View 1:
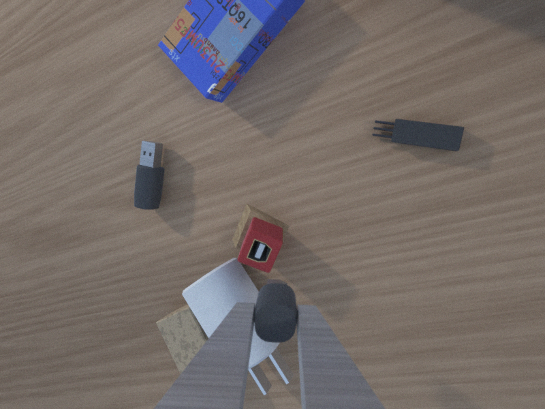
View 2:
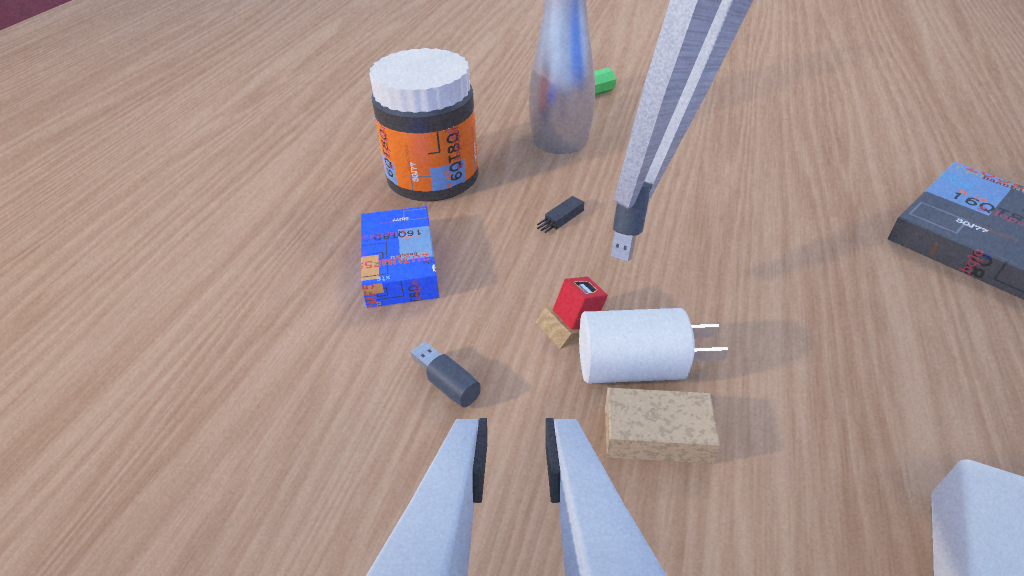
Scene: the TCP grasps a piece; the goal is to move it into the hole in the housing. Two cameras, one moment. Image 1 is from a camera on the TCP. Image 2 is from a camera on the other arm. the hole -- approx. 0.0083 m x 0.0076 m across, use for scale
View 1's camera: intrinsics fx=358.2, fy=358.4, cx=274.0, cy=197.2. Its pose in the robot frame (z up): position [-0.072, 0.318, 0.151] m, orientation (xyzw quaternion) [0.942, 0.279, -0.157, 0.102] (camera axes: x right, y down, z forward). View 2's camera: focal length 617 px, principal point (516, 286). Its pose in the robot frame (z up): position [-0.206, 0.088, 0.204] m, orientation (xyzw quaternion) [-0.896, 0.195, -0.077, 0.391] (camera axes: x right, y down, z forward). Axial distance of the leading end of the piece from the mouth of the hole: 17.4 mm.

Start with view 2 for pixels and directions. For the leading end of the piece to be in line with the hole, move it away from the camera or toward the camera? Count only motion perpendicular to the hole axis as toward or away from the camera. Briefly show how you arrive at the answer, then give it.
View 2: tip at (622, 257), hole at (586, 286)
View 1: tip at (277, 290), hole at (259, 251)
Let g be the gap along the axis, d the offset away from view 2's camera, and s the offset to the right in view 2
s ≈ 9.3 mm
In view 2 it looks 17.7 mm out along the axis: 0.88 g + 0.47 d - 0.01 s = 17.7
In view 1 it looks 8.5 mm across the axis (right is positive): 0.9 d + 0.43 s = 8.5
Solving: g = 17.5 mm, d = 5.0 mm
Final answer: toward
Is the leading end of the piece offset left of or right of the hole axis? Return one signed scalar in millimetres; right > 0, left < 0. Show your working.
Tip at (622, 257), hole at (586, 286)
Gap along the axis ≈ 17.4 mm
Pushed straight in, it lands at (608, 290)
Its miss has a component of 21.2 px right
Scale that way ≈ 2.29 px/mm
Offset = 21.2 / 2.29 = 9.3 mm
Final answer: 9.3
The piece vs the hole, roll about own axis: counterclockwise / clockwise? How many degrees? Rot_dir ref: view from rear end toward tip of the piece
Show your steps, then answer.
Across its tip, its midline runs from (614, 254) to (631, 259)
Matched to the hole, that would run from (616, 254) to (629, 260)
So it's rolled about 20° counterclockwise
Final answer: 20 deg counterclockwise
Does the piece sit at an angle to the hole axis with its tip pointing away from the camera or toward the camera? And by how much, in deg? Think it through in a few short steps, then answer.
Tip at (622, 257)
20 mm back along its center line: (630, 212)
If it were straight, that would be at (640, 216)
The difference has a component of 1.1 px away from the camera
At about 0.84 px/mm, that's 1.1 / 0.84 = 1.3 mm
Its rear end leans asin(1.3 / 20) = 4° that way, so its tip points toward the camera
Final answer: 4 deg toward
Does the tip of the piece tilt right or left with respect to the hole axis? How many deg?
13 deg right
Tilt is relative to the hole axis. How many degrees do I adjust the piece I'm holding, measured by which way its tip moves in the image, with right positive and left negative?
-13°
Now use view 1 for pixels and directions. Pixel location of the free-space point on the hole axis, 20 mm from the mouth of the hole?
(256, 274)
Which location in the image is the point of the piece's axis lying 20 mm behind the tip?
(276, 308)
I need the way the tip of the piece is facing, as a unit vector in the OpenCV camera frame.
[0.02, -0.02, 1.00]
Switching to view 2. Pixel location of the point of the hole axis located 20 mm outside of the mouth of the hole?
(602, 248)
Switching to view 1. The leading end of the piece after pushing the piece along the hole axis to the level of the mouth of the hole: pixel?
(277, 269)
